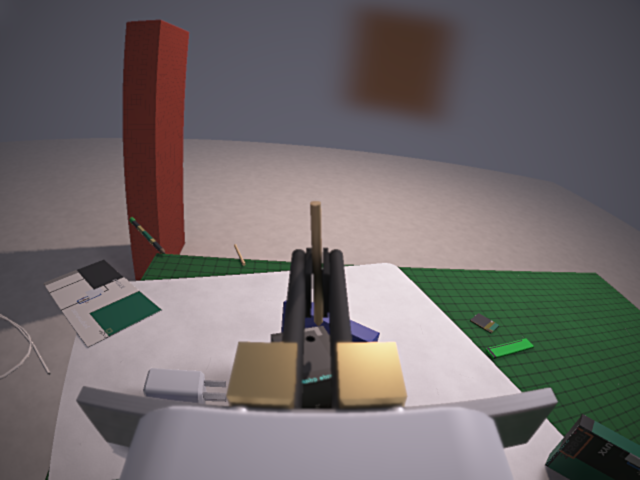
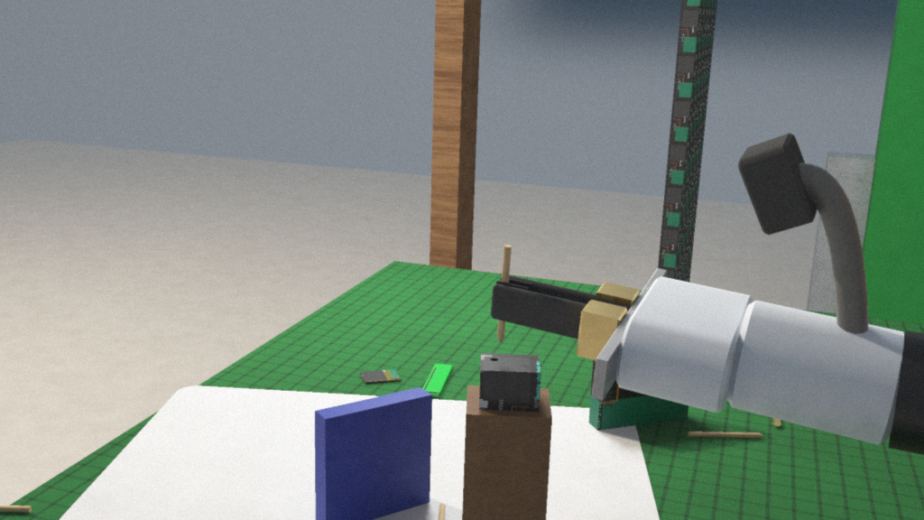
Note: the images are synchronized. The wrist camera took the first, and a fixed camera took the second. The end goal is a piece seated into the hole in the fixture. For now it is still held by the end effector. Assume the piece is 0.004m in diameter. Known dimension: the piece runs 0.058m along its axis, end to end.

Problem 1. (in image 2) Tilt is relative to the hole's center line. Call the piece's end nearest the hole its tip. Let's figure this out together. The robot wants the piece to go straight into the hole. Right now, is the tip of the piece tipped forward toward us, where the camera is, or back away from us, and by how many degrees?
Back away from us, 9 degrees.
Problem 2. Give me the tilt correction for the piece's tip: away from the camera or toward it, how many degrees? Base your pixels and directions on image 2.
Toward the camera, 9°
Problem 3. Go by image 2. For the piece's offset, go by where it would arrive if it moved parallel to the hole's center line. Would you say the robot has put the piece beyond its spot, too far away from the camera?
Yes
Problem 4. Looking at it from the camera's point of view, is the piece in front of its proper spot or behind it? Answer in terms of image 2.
behind
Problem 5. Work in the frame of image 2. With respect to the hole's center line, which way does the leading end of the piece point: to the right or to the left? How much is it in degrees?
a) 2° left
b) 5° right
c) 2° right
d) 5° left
a
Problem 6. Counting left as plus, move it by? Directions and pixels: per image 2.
2.9 mm
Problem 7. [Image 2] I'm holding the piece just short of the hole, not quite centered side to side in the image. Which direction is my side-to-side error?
Rightward.
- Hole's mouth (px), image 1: (310, 338)
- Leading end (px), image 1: (318, 324)
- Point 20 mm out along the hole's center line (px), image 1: (315, 304)
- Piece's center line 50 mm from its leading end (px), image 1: (316, 224)
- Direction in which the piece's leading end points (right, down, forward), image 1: [0.02, 0.87, 0.50]
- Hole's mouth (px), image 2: (494, 359)
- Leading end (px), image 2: (500, 341)
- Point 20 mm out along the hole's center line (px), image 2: (495, 326)
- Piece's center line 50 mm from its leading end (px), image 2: (506, 260)
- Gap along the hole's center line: 10.7 mm
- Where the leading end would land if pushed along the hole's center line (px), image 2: (499, 358)
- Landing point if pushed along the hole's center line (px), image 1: (315, 342)
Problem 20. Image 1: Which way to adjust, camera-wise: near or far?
Far.
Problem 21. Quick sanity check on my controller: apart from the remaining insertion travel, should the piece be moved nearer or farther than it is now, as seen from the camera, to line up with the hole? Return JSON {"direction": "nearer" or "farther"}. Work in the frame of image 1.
{"direction": "farther"}
